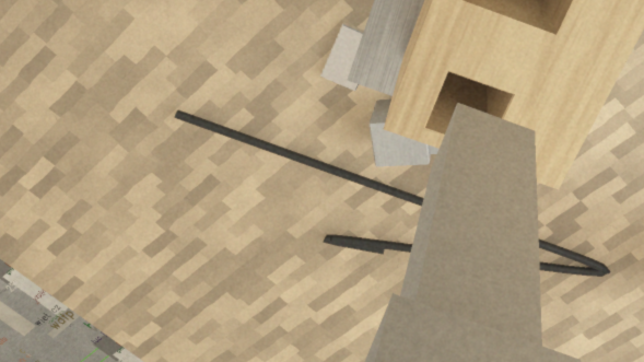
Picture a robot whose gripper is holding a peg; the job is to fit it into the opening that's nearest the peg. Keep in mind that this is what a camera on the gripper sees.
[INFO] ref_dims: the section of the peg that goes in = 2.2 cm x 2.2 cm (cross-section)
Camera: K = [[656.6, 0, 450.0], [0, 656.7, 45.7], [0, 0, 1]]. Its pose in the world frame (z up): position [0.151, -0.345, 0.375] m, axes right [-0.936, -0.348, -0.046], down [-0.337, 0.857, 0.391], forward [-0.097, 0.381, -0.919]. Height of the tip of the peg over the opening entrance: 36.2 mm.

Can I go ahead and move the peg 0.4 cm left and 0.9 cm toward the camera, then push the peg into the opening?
No. That move goes the wrong way. Swing the peg's rear end 3° right, pivoting on its tip. Shift the peg 0.4 cm left and 0.9 cm away from the camera. Then slide it straight in.
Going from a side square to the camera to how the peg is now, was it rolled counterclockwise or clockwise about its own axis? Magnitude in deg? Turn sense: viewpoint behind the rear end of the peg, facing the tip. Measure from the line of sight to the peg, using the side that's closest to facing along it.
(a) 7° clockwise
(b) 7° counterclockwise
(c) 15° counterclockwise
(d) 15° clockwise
d
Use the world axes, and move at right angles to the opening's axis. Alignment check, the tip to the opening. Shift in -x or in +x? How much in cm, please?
+x, 0.1 cm
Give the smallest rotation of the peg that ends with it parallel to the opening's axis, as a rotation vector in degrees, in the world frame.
[0, -4, 0]
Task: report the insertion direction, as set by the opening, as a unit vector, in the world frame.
[0.00, 0.00, -1.00]
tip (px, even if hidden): (482, 147)
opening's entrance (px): (468, 112)
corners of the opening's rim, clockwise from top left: (448, 71), (512, 95), (487, 150), (424, 128)
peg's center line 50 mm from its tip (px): (467, 272)
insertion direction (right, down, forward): [0.05, -0.39, 0.92]
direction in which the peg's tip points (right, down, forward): [0.10, -0.36, 0.93]
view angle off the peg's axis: 30°
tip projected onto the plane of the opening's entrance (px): (482, 88)
